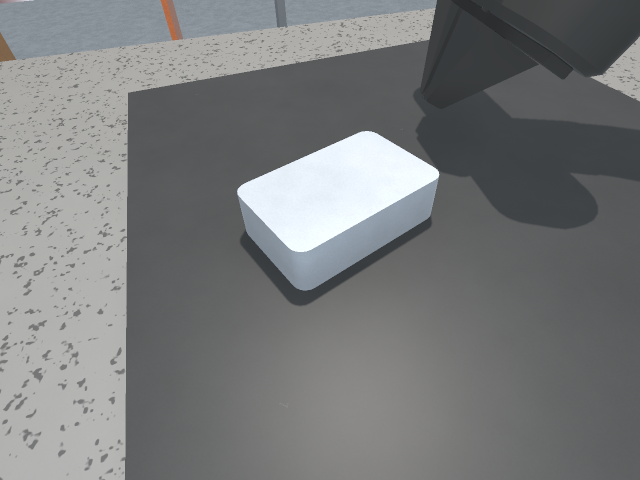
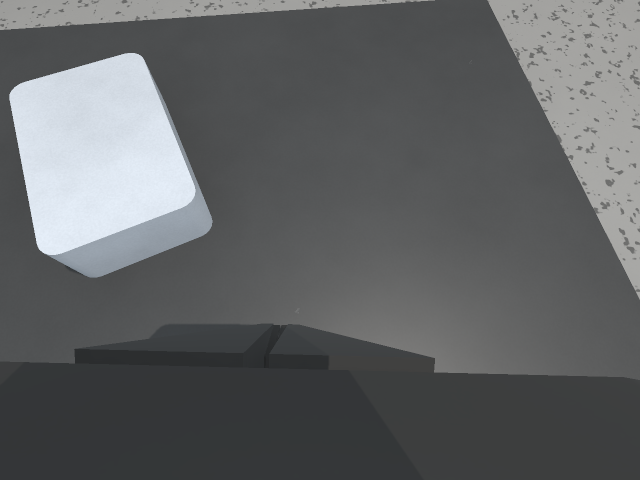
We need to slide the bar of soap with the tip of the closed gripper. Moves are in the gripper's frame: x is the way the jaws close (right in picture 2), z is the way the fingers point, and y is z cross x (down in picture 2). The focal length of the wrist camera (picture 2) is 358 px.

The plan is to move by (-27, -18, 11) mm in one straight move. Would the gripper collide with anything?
No.

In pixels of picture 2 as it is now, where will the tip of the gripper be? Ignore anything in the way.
(208, 279)
